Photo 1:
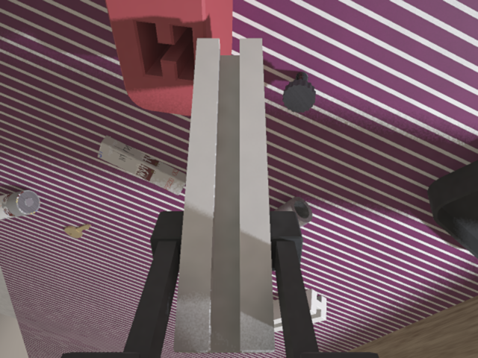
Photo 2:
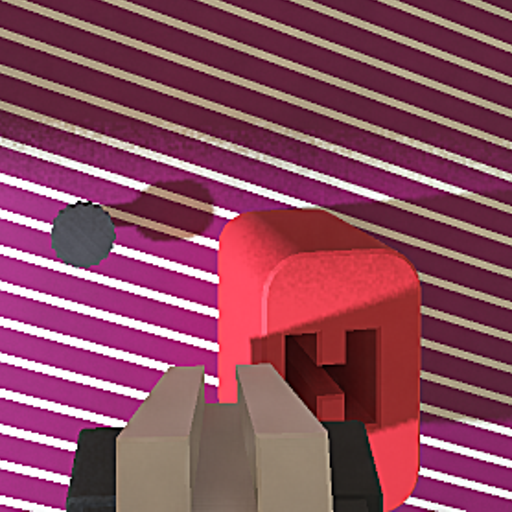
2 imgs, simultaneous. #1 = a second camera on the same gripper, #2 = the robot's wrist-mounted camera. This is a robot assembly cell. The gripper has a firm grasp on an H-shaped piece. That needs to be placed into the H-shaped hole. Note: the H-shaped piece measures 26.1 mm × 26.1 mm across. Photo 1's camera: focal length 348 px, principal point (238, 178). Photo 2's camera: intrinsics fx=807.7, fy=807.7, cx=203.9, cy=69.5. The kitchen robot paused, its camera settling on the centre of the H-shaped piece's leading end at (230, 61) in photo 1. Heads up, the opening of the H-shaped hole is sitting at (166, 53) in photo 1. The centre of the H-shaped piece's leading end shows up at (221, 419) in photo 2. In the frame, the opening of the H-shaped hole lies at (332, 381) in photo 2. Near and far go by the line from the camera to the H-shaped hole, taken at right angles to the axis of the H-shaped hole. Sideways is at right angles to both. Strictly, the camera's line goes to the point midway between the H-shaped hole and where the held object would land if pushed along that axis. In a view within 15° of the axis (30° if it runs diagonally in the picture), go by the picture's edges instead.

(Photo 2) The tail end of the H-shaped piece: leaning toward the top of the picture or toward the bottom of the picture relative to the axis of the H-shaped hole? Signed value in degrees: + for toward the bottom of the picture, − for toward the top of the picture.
-17.3
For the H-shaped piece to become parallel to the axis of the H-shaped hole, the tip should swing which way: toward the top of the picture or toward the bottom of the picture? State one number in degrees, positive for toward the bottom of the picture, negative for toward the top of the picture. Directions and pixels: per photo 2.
-17.3
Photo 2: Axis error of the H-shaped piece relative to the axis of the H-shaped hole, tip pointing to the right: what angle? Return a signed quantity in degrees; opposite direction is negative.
11.3
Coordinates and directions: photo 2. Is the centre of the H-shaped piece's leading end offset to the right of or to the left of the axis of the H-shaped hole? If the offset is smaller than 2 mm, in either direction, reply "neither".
left
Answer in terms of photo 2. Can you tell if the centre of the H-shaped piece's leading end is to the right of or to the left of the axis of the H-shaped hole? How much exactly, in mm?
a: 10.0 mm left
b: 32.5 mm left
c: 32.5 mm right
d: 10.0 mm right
b
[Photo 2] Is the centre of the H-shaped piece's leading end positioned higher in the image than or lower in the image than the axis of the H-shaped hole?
lower
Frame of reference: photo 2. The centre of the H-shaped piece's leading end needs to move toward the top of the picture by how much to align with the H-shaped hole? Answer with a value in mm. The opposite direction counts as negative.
4.1
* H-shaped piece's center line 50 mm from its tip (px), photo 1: (228, 160)
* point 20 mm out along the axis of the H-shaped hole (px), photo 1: (150, 74)
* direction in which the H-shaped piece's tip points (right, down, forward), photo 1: [0.00, -0.89, 0.45]
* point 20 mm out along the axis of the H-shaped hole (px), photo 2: (360, 413)
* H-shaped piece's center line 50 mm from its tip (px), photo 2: (222, 455)
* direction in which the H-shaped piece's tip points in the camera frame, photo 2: [0.02, 0.28, 0.96]
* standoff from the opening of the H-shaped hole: 8.0 mm
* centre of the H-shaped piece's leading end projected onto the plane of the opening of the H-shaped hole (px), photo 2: (215, 406)
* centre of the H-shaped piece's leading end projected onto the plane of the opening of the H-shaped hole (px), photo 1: (234, 53)
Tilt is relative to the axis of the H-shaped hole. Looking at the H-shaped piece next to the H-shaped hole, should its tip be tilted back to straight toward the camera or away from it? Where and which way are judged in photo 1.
Its tip should be tilted back away from the camera.
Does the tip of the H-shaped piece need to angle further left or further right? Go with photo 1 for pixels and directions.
Further right
